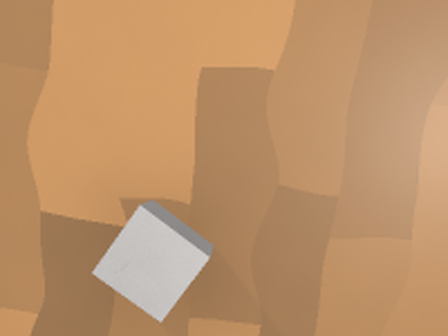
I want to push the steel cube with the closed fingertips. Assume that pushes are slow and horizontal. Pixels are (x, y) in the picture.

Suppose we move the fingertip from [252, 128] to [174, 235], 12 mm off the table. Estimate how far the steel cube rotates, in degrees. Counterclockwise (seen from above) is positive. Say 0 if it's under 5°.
0
